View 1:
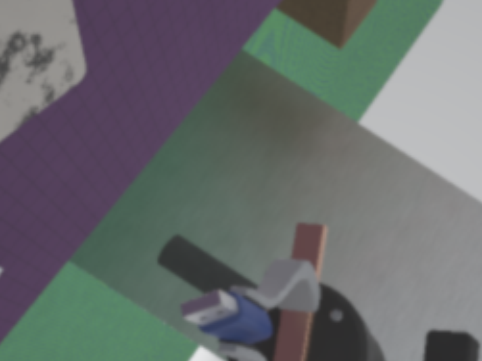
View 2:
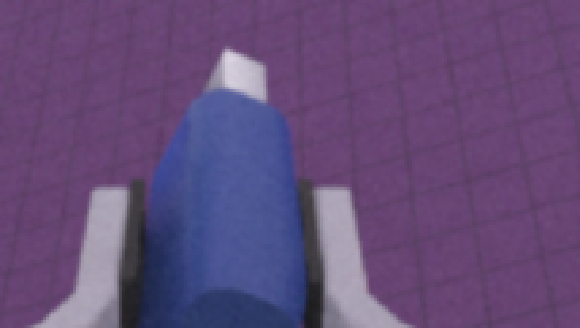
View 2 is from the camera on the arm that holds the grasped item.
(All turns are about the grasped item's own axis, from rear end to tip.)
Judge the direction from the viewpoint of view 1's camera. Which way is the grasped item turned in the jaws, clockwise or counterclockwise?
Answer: counterclockwise

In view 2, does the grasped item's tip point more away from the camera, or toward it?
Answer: away
